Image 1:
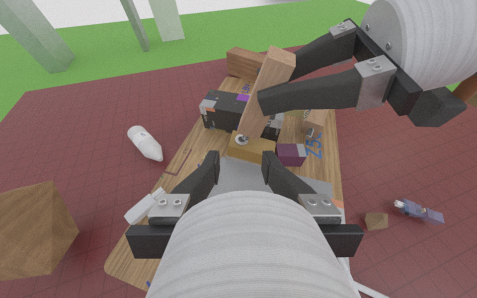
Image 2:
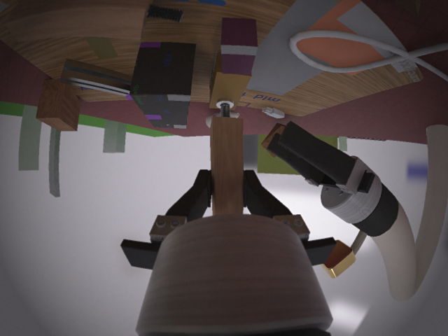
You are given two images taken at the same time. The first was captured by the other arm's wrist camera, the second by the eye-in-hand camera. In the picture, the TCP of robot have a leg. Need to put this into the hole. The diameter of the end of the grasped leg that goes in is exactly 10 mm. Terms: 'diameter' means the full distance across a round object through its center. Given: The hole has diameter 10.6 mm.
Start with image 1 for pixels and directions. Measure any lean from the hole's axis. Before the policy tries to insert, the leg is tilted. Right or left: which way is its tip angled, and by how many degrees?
Left, 5 degrees
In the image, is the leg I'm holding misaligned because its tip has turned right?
No
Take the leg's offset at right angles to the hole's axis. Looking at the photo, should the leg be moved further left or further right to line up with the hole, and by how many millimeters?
Further left, 4.4 mm
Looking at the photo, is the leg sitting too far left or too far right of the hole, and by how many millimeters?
Too far right, 4.4 mm
